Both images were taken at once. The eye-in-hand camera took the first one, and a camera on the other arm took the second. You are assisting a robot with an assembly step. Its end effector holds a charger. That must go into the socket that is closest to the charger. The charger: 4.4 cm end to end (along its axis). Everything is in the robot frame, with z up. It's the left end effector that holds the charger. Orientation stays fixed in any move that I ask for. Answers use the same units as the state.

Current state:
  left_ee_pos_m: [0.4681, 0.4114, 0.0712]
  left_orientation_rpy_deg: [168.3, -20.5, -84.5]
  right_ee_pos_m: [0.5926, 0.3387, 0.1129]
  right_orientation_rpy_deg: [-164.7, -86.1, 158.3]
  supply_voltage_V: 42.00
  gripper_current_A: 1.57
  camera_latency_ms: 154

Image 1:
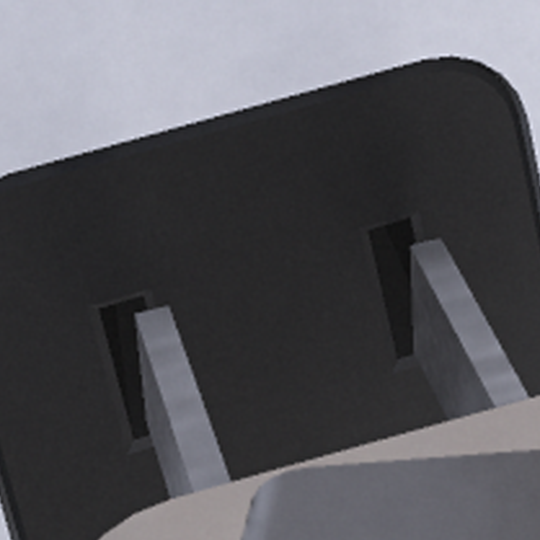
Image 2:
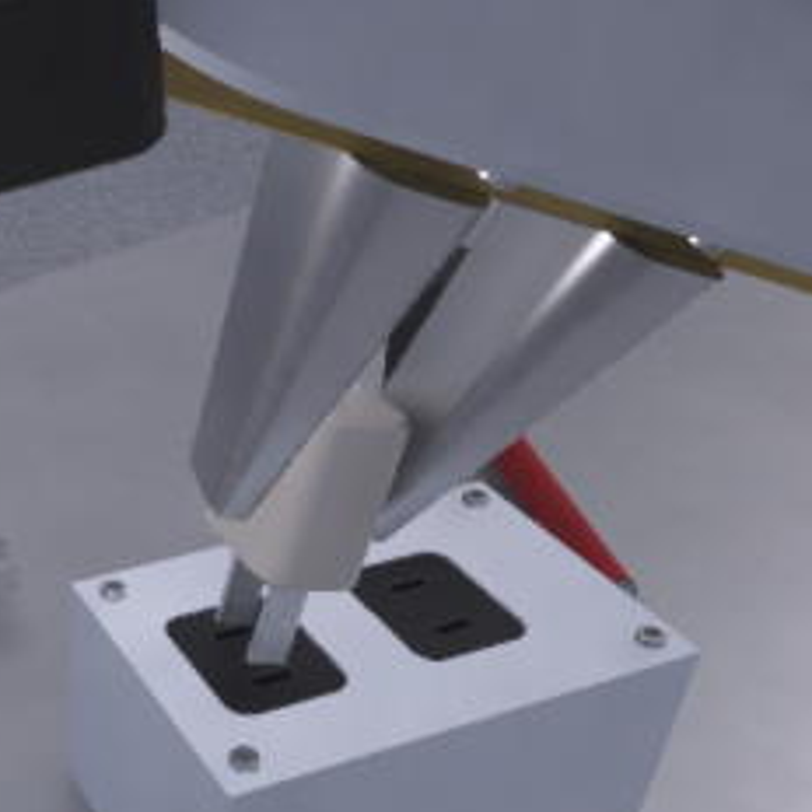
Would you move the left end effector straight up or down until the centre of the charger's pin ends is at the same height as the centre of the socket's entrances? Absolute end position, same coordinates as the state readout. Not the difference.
[0.4681, 0.4114, 0.0696]
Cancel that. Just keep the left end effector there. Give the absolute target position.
[0.4681, 0.4114, 0.0712]
